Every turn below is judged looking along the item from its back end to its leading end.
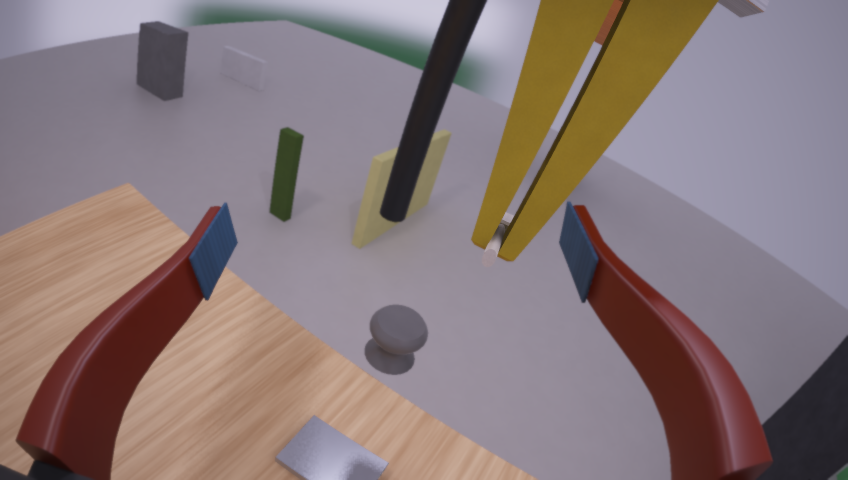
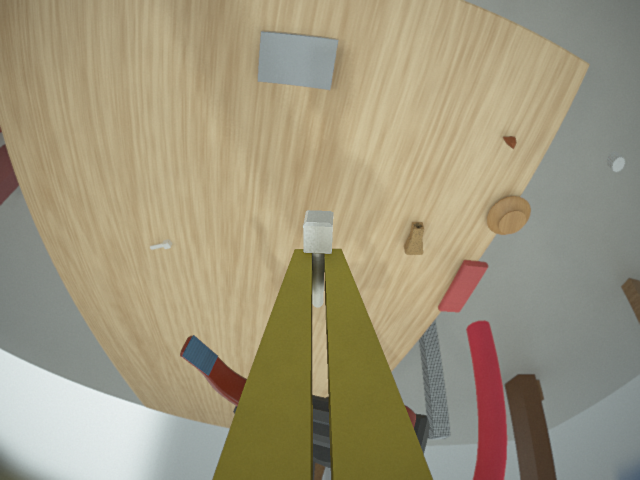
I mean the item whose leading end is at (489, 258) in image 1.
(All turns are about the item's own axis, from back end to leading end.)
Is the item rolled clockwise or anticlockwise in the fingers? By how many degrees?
4° clockwise
